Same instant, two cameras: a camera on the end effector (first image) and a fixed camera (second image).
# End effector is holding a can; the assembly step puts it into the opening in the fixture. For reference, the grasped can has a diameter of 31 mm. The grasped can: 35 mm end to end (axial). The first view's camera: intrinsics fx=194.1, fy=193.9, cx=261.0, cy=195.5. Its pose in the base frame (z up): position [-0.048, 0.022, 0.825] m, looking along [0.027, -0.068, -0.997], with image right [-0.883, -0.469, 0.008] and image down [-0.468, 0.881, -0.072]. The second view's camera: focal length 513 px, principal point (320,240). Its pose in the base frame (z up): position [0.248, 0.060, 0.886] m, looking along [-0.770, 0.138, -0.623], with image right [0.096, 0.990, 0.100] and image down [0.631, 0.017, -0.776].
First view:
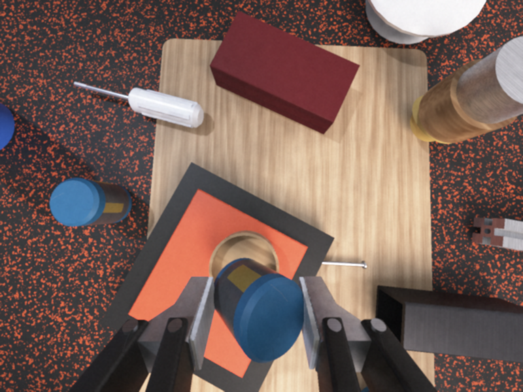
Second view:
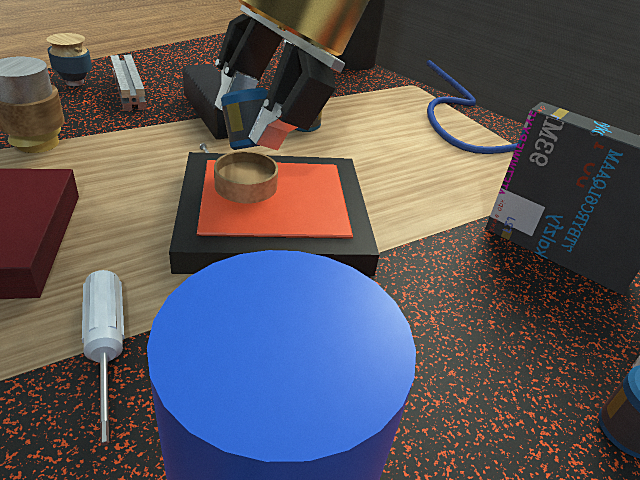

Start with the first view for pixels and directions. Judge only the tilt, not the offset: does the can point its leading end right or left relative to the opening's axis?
Left
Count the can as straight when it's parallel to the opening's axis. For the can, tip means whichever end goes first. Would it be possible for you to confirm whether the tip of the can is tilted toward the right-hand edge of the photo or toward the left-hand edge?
It is tilted toward the left-hand edge.
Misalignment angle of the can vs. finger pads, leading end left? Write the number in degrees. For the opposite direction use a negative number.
31
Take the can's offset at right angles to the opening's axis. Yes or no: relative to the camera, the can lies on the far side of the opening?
Yes
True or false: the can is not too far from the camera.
False
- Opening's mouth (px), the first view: (244,268)
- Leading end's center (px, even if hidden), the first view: (239,286)
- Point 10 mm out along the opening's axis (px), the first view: (242,273)
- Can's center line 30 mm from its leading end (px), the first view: (270,314)
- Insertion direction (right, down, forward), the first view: [-0.01, 0.07, 1.00]
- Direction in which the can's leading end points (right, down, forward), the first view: [-0.52, 0.02, 0.85]
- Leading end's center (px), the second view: (254,146)
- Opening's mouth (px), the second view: (246,166)
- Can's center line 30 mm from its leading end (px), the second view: (245,100)
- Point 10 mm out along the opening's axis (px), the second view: (246,153)
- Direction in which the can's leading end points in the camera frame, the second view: [0.17, 0.97, 0.20]
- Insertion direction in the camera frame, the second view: [-0.10, 0.78, 0.62]
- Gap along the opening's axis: 15.0 mm
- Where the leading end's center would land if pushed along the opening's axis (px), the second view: (253,166)
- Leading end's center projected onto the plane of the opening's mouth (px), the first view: (241,276)
